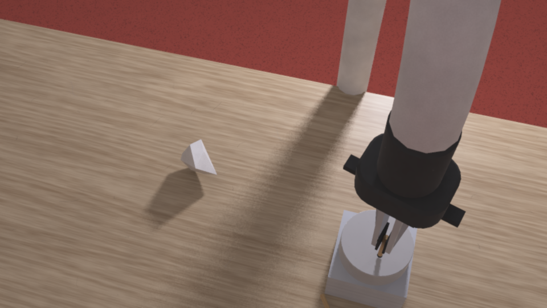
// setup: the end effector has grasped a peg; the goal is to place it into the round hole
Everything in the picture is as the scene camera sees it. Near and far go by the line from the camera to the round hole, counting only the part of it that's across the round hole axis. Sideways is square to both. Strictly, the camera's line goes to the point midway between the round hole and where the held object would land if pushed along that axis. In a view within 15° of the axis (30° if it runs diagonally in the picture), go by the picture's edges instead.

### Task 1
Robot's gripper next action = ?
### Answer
It's lined up and straight, so push it straight in.

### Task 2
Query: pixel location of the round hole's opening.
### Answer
[379, 255]

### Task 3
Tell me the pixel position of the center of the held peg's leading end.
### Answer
[380, 254]

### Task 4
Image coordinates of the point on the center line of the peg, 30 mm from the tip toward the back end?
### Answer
[385, 240]

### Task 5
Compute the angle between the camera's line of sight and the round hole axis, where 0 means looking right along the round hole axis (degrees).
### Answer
26°

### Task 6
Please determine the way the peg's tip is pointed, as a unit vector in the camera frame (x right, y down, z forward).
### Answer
[0.00, 0.56, 0.83]

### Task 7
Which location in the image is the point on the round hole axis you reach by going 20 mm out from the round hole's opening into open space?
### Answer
[383, 246]

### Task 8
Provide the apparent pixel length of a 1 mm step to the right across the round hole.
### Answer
1.1

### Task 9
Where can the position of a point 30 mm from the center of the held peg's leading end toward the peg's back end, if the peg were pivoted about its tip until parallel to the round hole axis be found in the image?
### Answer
[385, 240]

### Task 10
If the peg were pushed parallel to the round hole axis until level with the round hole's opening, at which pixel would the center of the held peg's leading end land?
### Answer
[379, 255]

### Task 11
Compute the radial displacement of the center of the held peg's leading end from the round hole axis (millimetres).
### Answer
0 mm

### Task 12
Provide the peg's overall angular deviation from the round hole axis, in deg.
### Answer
0°
